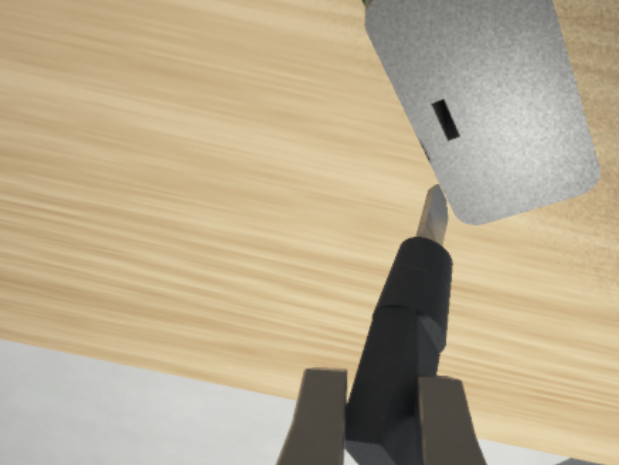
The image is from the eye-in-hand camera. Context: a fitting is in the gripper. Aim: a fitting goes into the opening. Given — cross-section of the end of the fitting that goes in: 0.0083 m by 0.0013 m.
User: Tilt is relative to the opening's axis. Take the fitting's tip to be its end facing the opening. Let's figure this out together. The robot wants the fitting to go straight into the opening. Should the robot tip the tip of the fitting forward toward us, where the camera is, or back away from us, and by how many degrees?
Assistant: Back away from us, 2.5 degrees.
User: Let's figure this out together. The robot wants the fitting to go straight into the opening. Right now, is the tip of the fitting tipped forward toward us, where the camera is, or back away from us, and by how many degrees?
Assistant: Forward toward us, 2.5 degrees.
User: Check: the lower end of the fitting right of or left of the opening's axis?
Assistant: Left
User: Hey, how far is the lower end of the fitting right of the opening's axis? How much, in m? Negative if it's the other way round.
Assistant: -0.0035
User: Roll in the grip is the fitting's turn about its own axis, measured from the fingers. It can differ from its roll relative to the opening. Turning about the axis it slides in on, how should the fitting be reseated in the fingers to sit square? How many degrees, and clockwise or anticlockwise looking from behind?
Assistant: 26.3 degrees clockwise
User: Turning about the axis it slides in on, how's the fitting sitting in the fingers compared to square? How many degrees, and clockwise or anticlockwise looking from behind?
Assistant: 26.3 degrees anticlockwise
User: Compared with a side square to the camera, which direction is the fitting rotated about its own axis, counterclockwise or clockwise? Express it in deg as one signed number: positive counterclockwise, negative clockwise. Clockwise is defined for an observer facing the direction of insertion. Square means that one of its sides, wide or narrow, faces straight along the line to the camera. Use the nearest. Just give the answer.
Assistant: +29.1
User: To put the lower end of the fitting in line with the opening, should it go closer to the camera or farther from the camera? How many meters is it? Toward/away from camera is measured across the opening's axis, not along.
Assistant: 0.0122 m closer
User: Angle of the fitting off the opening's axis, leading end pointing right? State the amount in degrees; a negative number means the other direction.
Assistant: +14.8
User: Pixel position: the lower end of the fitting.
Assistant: [441, 192]
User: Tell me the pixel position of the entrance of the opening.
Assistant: [445, 120]
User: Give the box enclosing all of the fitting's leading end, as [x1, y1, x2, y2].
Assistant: [435, 183, 446, 200]
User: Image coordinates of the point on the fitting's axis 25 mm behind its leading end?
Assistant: [418, 288]
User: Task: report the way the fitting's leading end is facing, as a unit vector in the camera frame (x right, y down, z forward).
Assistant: [0.33, -0.64, 0.70]
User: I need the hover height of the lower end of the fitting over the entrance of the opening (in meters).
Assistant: 0.0075
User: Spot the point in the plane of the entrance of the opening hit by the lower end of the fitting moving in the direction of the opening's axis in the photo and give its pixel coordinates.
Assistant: [437, 171]
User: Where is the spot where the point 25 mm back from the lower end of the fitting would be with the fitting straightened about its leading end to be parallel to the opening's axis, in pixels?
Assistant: [456, 283]
